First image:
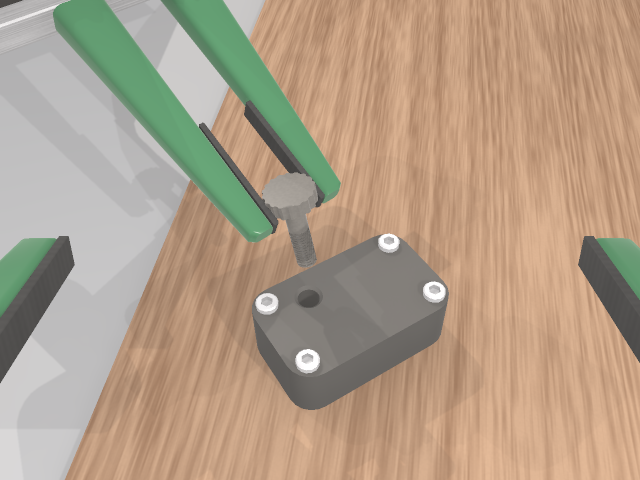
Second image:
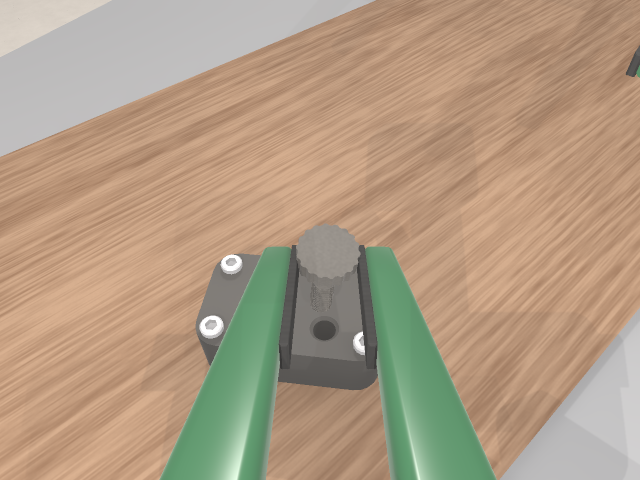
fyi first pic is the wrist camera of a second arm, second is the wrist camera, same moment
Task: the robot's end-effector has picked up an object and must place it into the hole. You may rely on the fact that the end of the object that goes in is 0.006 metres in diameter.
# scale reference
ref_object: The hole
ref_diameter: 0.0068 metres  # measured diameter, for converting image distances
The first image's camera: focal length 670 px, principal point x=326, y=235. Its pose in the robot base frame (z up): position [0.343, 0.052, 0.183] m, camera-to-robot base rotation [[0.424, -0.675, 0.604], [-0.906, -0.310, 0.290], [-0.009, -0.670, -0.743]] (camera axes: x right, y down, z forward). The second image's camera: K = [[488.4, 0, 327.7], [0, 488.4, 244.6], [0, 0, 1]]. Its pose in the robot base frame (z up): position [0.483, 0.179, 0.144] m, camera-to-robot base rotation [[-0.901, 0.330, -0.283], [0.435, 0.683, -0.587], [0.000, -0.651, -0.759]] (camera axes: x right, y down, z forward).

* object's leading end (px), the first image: x=306, y=260
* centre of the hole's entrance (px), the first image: x=308, y=296
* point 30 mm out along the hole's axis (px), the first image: x=305, y=230
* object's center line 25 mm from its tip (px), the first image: x=290, y=196
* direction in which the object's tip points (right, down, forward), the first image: [0.16, 0.71, 0.69]
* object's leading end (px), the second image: x=320, y=303
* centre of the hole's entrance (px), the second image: x=324, y=328
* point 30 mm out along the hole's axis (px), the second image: x=323, y=265
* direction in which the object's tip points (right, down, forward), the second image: [-0.08, 0.53, 0.84]
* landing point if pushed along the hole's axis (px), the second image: x=321, y=332
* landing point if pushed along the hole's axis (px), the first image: x=308, y=292
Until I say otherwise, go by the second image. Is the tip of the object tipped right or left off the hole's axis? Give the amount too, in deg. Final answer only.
left, 4°
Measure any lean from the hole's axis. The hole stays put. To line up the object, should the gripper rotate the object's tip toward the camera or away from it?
Rotate the tip 8° toward the camera.
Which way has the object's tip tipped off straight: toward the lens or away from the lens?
Away from the lens, by 8°.
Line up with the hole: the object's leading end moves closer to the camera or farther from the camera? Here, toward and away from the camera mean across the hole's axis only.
farther
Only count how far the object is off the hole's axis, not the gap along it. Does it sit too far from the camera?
No.
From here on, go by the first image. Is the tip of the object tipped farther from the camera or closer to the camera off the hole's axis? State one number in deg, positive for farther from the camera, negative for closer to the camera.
-4
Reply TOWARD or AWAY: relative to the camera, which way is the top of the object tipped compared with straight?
AWAY
